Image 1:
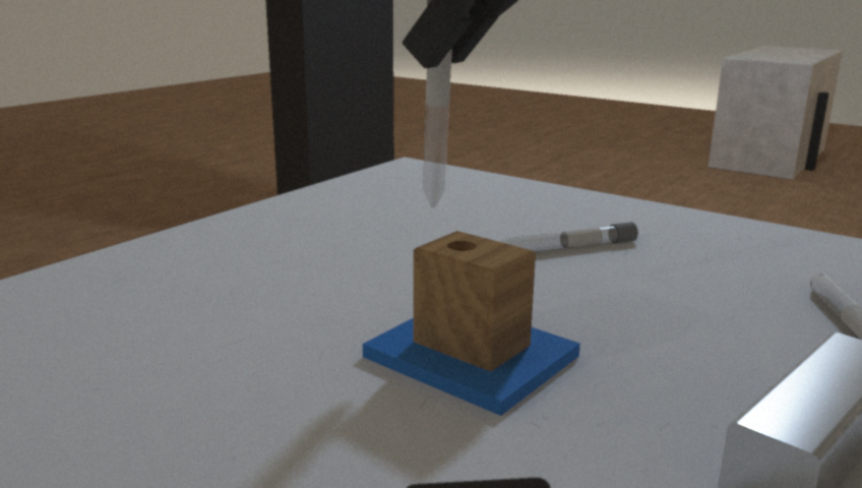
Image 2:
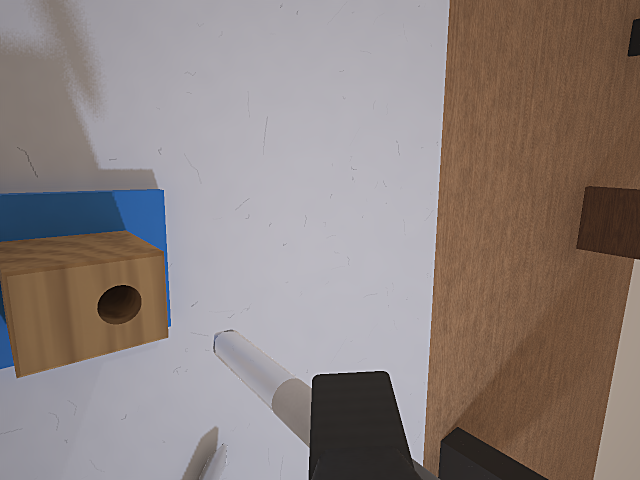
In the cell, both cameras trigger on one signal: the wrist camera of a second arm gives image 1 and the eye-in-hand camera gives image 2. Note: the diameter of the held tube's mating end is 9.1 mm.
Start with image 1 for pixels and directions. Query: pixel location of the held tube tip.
(433, 206)
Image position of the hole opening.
(461, 245)
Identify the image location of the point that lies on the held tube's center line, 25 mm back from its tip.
(435, 148)
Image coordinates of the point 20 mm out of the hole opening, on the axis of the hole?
(463, 195)
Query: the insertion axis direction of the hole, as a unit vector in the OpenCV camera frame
[-0.01, 0.94, 0.34]
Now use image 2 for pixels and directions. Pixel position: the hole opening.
(120, 304)
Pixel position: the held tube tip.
(217, 335)
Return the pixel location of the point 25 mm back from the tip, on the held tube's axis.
(253, 366)
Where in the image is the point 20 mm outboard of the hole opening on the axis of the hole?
(142, 329)
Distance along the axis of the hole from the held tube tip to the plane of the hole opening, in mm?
7.2 mm
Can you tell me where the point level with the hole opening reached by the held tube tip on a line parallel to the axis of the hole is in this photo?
(207, 327)
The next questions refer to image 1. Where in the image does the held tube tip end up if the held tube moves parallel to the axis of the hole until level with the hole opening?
(432, 223)
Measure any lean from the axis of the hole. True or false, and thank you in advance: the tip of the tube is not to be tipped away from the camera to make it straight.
True
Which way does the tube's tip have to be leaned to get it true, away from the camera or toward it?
Toward
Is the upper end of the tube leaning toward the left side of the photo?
No
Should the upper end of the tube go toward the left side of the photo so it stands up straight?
Yes
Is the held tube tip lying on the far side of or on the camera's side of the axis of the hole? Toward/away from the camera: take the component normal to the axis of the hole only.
far side
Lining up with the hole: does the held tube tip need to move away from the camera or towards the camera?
towards
